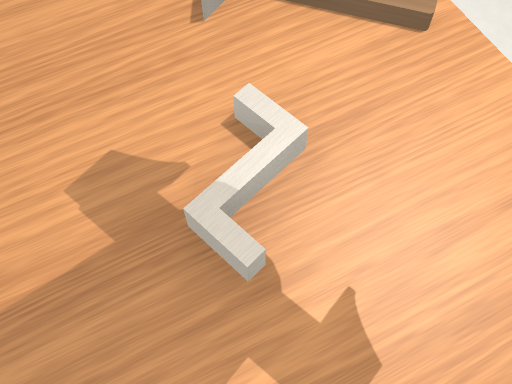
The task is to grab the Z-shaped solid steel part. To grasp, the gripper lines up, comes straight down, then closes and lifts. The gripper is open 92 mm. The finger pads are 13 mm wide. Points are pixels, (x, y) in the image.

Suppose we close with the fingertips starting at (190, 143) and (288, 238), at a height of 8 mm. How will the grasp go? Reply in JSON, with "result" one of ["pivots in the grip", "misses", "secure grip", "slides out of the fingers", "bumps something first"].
{"result": "secure grip"}
